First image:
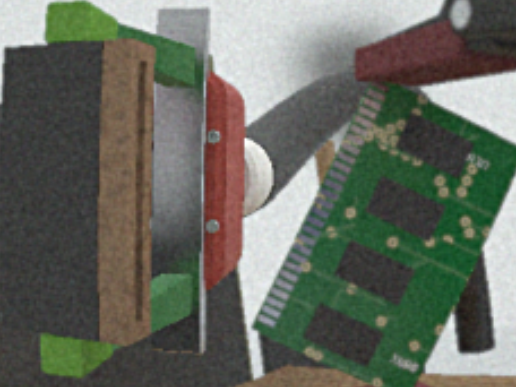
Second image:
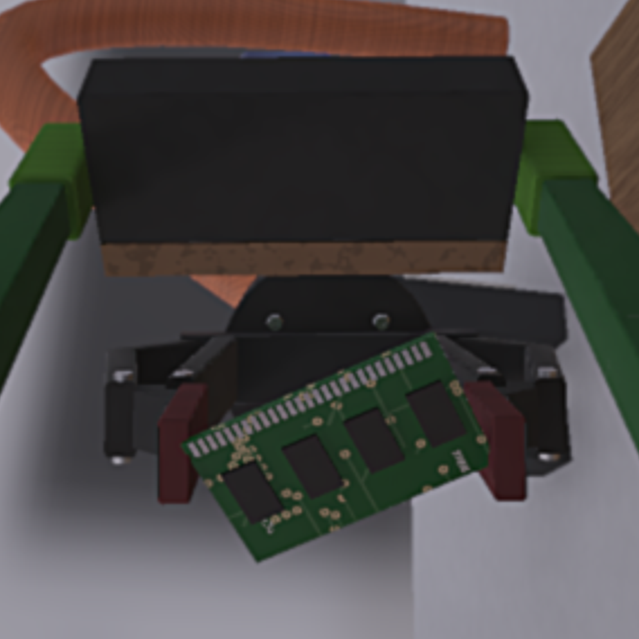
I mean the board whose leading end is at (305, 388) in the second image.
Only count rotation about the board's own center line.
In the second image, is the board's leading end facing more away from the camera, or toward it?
Toward
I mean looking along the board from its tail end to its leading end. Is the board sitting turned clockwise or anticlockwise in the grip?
Clockwise
